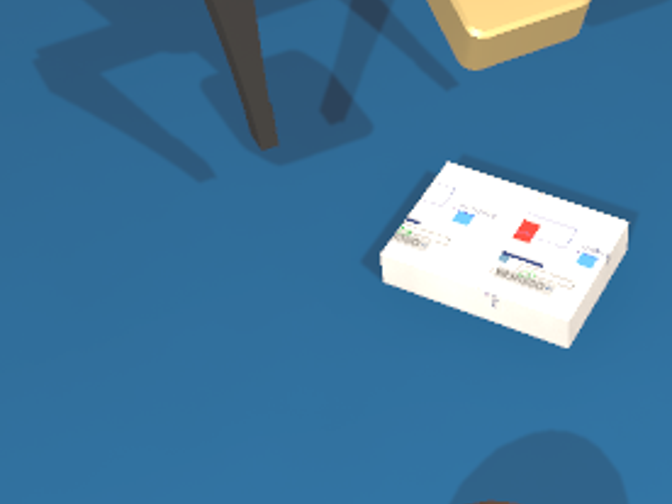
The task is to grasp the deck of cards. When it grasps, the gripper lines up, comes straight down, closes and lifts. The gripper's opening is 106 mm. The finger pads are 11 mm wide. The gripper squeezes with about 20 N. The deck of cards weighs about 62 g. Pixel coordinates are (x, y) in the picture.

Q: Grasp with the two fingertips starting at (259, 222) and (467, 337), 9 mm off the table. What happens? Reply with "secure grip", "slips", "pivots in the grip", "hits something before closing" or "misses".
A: misses
